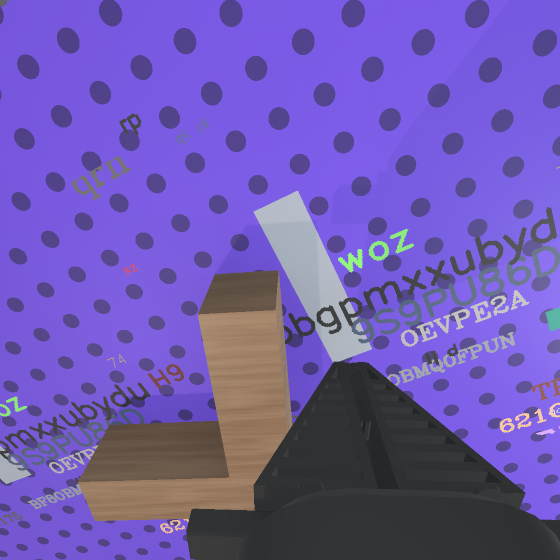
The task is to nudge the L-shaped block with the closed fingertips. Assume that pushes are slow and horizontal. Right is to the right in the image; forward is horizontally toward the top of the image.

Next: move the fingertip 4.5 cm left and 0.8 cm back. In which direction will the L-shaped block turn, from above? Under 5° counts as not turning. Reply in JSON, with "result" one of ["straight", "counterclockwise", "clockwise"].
{"result": "counterclockwise"}

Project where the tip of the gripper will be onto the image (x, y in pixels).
(224, 387)

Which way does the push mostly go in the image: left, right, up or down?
left

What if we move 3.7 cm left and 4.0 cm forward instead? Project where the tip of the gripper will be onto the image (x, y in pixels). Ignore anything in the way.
(240, 266)

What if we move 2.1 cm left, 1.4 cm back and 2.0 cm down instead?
(290, 367)
